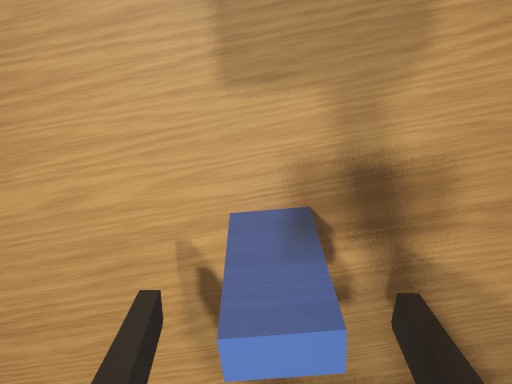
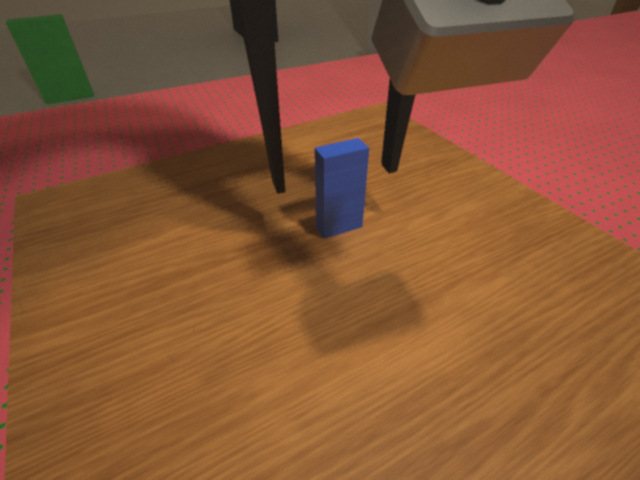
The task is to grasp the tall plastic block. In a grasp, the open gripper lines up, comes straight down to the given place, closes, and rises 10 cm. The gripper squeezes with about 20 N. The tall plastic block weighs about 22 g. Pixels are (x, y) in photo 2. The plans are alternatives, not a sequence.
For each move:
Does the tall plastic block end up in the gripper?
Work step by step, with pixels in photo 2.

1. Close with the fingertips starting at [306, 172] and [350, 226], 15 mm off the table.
Way in: clear.
The fingers overlap it by 46 mm from their tips.
Width at the pads: 13 mm
Once gripped, the pads press on it head-on.
Weight: about 22 g
Center of mass: [340, 190], 1 mm horizontally from the middle of where it's gripped
The pads can hold that.
Answer: Yes

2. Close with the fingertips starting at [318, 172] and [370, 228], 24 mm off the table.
Way in: clear.
The fingers overlap it by 37 mm from their tips.
Width at the pads: 13 mm
Once gripped, the pads press on it head-on.
Weight: about 22 g
Center of mass: [340, 190], 2 mm horizontally from the middle of where it's gripped
The pads can hold that.
Answer: Yes

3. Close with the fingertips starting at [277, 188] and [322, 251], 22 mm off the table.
Way in: clear.
Between the pads: nothing. They close 10 mm to the side of it.
Answer: No

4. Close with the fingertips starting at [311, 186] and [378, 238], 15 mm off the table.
Way in: clear.
The fingers overlap it by 45 mm from their tips.
Width at the pads: 15 mm
Once gripped, the pads press on it head-on.
Weight: about 22 g
Center of mass: [340, 190], 0 mm horizontally from the middle of where it's gripped
The pads can hold that.
Answer: Yes

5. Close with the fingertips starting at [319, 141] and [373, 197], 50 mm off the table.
Way in: clear.
The fingers overlap it by 11 mm from their tips.
Width at the pads: 13 mm
Once gripped, the pads press on it head-on.
Weight: about 22 g
Center of mass: [340, 190], 0 mm horizontally from the middle of where it's gripped
The pads can hold that.
Answer: Yes

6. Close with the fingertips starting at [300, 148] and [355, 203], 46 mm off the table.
Way in: clear.
The fingers overlap it by 15 mm from their tips.
Width at the pads: 13 mm
Once gripped, the pads press on it head-on.
Weight: about 22 g
Center of mass: [340, 190], 11 mm horizontally from the middle of where it's gripped
The pads can hold that.
Answer: Yes
